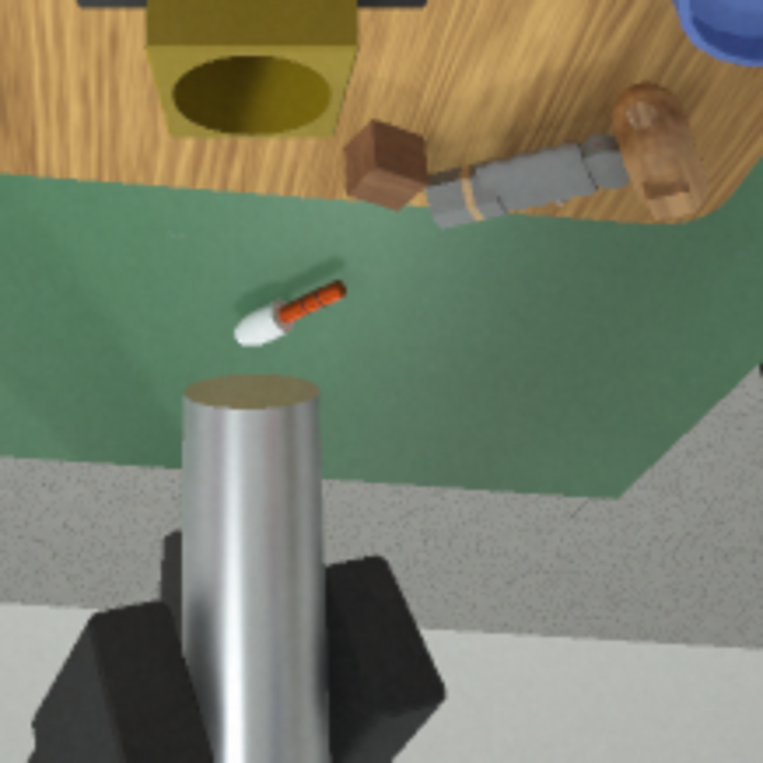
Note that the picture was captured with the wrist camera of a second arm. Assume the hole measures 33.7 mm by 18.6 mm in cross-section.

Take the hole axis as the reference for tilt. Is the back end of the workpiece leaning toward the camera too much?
No

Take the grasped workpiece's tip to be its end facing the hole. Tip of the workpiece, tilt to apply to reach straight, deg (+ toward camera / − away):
-9°

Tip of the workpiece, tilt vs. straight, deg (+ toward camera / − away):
9°

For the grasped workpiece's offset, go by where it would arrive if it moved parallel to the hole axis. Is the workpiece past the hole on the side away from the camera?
Yes

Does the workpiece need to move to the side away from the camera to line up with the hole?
No

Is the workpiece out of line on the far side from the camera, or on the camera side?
On the far side from the camera, 34.3 mm.
